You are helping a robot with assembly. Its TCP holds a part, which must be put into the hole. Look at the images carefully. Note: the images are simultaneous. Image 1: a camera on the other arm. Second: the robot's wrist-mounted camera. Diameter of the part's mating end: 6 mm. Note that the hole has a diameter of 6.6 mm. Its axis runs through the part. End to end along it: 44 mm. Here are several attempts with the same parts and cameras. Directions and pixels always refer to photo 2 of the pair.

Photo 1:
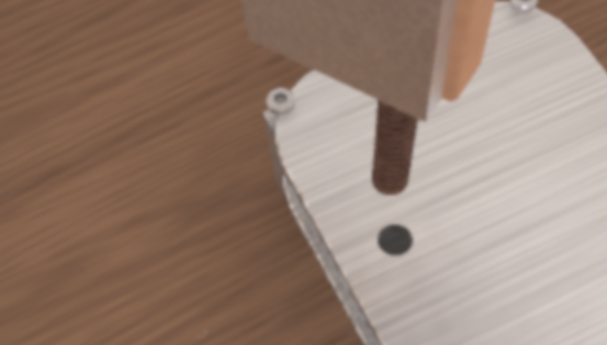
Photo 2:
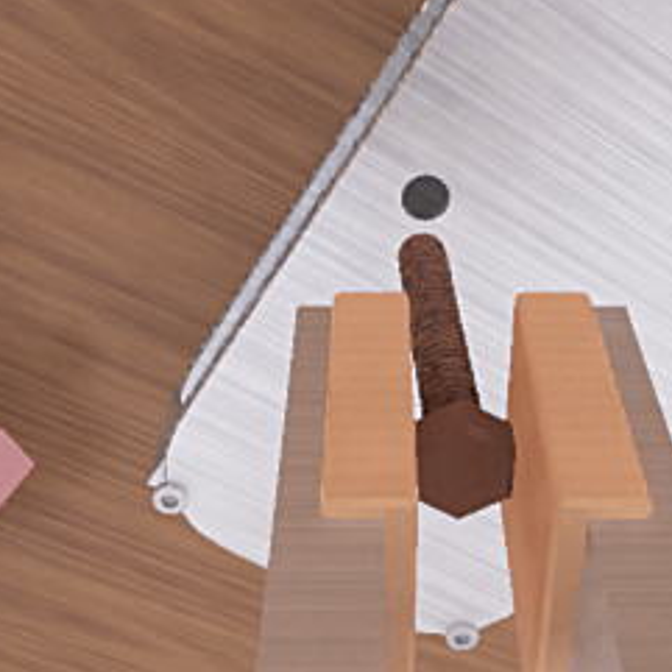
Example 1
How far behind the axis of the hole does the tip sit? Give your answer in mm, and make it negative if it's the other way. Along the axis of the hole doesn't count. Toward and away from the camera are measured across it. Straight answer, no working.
-1.4
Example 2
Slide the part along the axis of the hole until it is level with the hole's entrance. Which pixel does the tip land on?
[417, 188]

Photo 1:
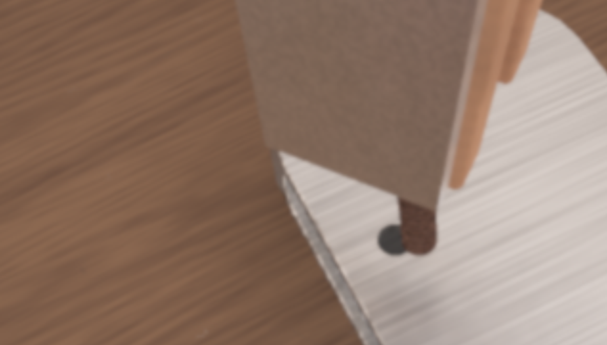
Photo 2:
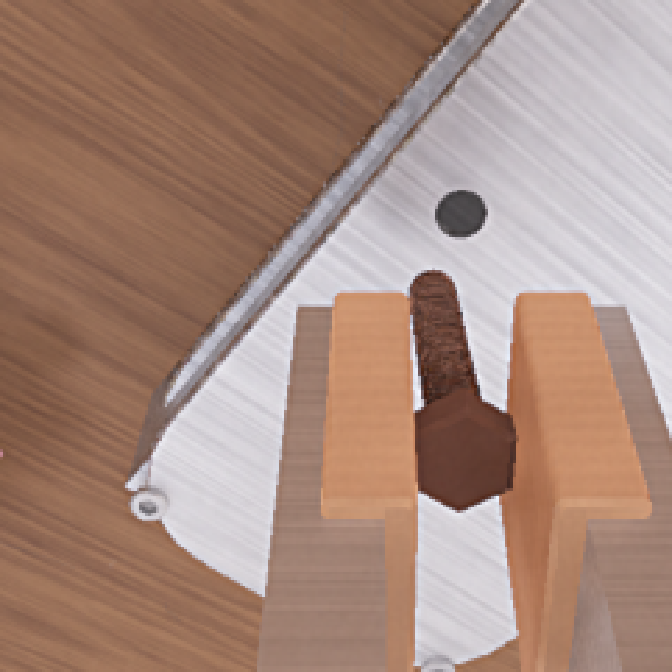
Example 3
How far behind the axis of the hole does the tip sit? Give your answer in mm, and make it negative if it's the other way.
5.1
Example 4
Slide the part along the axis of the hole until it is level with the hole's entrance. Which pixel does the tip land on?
[429, 255]

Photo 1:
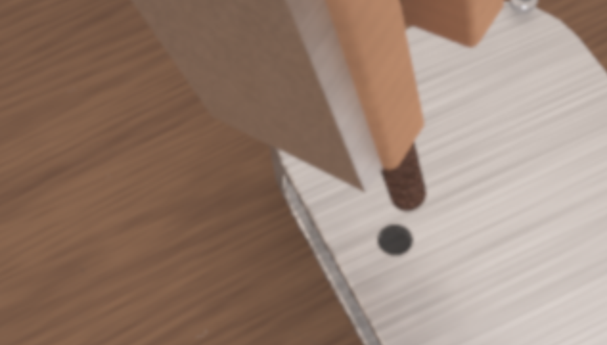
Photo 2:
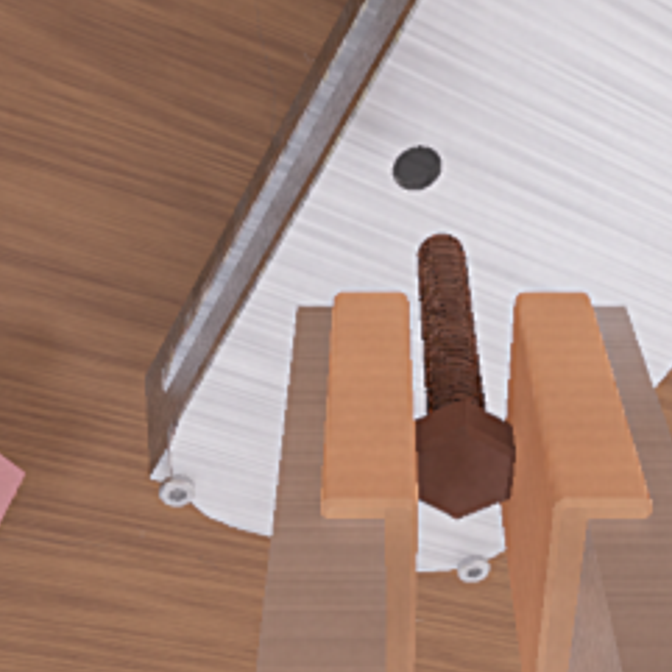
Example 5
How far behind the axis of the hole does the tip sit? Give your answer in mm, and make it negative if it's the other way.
1.6
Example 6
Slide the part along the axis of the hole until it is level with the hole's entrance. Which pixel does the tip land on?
[413, 181]

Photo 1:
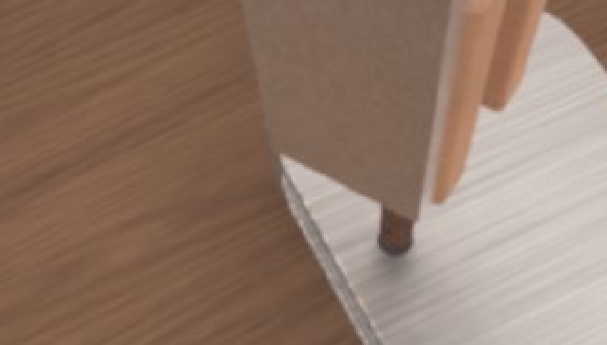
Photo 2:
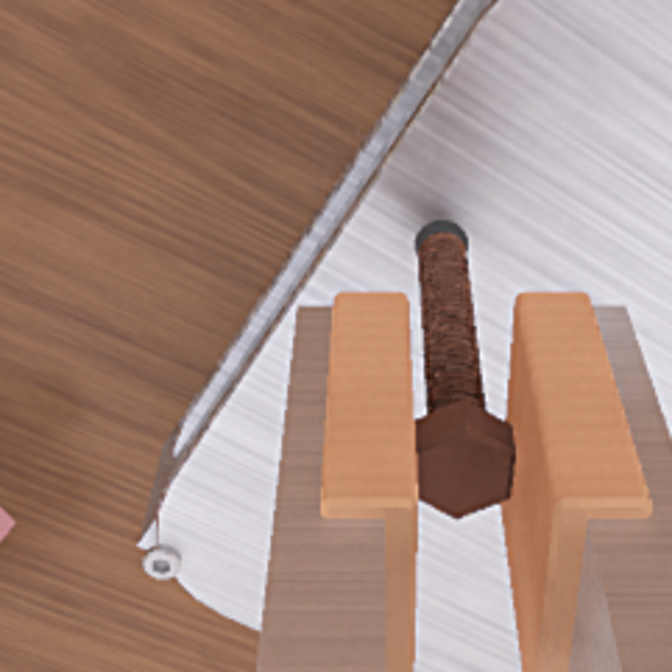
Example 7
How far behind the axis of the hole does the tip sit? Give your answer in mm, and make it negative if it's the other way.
0.0
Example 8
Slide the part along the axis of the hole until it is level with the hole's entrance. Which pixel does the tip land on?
[441, 245]

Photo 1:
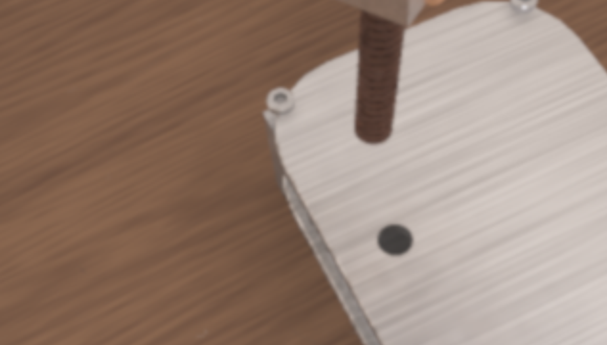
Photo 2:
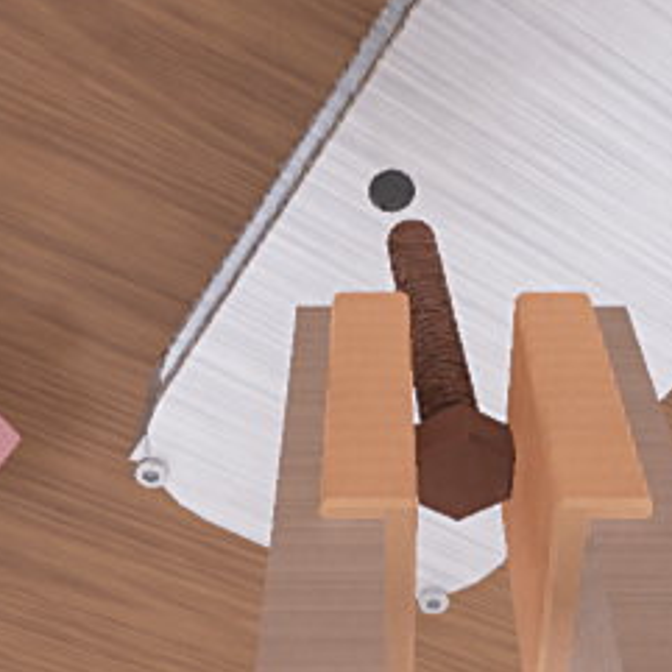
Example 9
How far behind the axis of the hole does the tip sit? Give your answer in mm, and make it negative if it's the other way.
-6.2
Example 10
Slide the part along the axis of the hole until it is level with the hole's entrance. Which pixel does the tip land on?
[406, 148]
